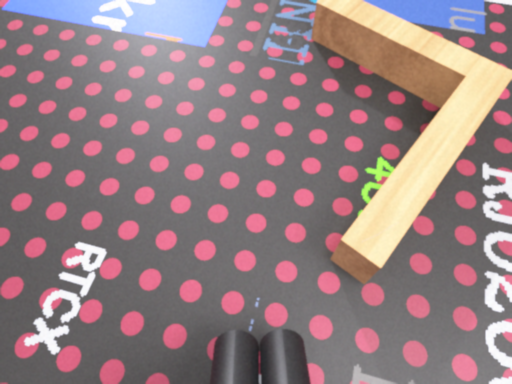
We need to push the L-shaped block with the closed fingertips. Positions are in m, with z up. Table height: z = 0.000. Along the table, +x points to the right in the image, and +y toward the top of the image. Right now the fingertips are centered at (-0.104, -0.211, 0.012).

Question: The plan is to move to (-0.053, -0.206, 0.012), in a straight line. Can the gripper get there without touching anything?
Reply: Yes.

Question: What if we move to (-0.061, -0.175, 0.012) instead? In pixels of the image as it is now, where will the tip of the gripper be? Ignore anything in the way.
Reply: (384, 234)

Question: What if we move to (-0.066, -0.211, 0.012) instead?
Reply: (386, 346)

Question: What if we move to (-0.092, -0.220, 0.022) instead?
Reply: (307, 380)

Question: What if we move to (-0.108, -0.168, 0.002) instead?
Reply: (248, 225)

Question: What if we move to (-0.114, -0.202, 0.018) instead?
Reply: (224, 313)

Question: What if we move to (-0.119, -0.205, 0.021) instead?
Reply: (206, 320)
